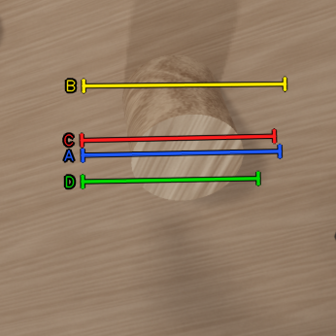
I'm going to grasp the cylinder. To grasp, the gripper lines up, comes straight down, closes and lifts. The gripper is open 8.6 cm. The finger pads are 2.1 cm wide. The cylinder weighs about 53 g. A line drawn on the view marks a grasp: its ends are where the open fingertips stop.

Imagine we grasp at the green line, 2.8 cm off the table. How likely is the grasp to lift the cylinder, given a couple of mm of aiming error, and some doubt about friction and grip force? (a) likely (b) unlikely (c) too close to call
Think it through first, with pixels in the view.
Open fingertips: [82, 181] and [258, 178]
Way in: clear.
The fingers overlap it by 2.2 cm from their tips.
They meet a corner or a slope.
That's too steep for friction to hold.
Answer: b
